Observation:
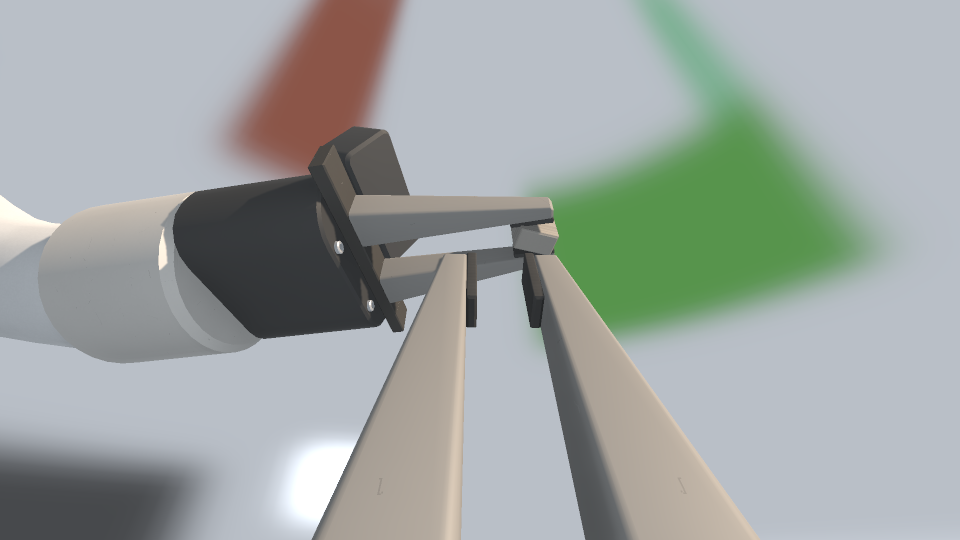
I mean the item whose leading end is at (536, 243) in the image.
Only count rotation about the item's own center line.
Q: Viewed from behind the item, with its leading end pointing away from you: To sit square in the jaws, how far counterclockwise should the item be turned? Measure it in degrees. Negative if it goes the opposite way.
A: -24
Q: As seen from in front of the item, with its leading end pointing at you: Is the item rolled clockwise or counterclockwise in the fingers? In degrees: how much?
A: clockwise, 24°
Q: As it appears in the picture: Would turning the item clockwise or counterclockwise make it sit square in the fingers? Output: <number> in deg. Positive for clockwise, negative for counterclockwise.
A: -24
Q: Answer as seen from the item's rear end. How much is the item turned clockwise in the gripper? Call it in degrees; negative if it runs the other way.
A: -24
